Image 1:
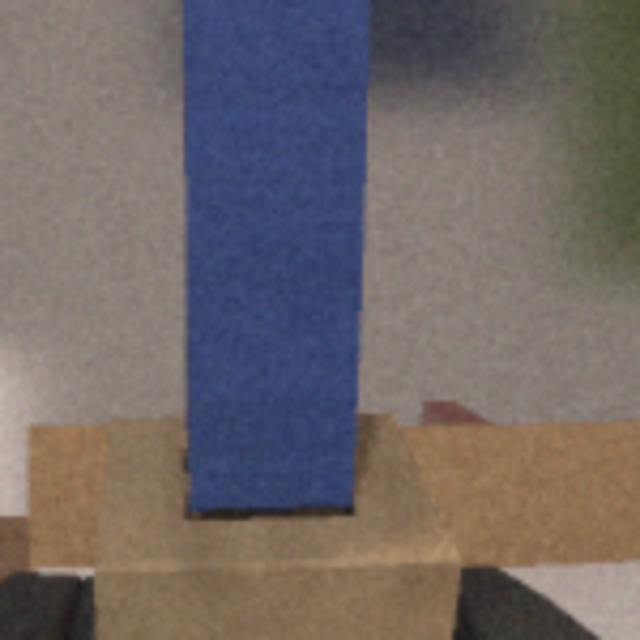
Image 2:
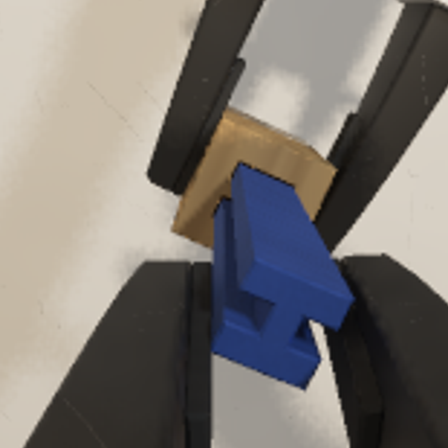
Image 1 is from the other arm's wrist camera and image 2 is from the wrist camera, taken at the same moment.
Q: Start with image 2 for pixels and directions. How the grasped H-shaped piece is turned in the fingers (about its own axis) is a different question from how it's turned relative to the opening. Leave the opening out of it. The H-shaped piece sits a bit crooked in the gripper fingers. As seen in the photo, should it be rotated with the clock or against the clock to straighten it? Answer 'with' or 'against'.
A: against

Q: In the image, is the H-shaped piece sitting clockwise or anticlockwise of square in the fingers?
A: clockwise

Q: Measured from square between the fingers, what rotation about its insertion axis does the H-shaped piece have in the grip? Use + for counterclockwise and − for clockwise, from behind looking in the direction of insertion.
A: -26°
